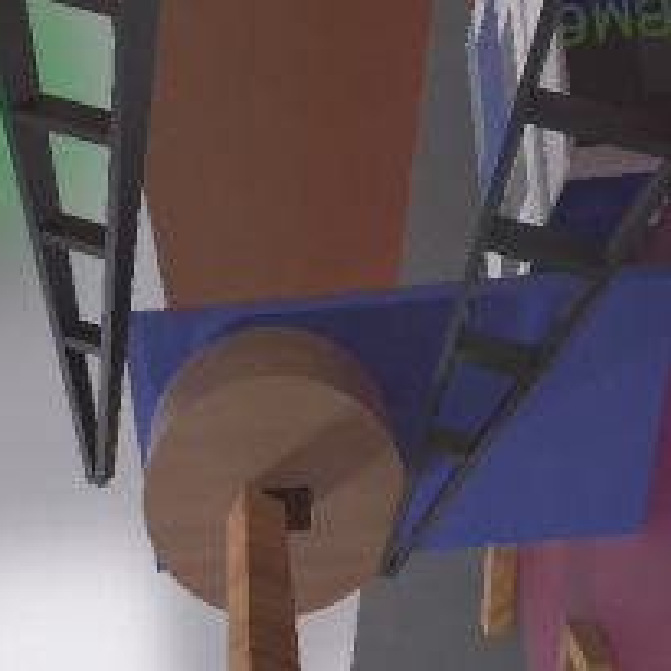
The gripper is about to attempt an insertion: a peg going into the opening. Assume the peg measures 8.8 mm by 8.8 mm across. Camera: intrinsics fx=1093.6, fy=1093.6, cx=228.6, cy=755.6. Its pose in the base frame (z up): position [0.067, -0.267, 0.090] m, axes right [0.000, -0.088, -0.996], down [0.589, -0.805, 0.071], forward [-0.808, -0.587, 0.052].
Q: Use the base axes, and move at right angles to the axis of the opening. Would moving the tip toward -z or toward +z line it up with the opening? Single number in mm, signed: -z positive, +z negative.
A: 6.5

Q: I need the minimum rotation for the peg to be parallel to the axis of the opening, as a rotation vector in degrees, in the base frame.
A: [0, 0, 0]

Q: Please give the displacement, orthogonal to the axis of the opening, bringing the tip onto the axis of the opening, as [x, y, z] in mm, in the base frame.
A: [0.0, 0.0, -6.5]

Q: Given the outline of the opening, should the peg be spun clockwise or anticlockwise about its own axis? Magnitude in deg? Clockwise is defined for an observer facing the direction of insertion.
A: anticlockwise, 29°

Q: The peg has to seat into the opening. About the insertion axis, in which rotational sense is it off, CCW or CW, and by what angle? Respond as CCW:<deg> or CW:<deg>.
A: CW:29

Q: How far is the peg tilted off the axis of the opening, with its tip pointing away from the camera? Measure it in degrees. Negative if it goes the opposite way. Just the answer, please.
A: 0

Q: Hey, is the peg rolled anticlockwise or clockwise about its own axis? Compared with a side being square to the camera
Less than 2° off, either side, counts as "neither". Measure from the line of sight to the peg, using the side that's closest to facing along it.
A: clockwise
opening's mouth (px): [288, 510]
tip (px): [255, 513]
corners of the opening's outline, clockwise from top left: [263, 490], [310, 486], [312, 529], [266, 533]
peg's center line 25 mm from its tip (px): [258, 578]
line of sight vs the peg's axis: 27°
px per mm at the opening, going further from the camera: 4.7
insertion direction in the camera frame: [-0.01, -0.63, 0.77]
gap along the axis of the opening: 0.2 mm
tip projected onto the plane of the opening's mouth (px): [255, 513]
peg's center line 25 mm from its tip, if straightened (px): [258, 578]
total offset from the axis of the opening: 6.5 mm
